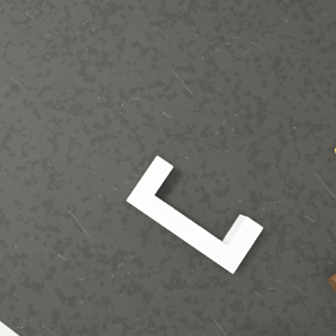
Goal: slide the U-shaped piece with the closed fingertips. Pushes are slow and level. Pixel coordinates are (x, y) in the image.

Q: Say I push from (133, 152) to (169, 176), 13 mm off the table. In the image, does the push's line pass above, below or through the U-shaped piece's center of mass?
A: Above it

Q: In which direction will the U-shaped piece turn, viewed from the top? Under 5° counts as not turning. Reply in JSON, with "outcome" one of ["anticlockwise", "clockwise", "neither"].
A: {"outcome": "clockwise"}
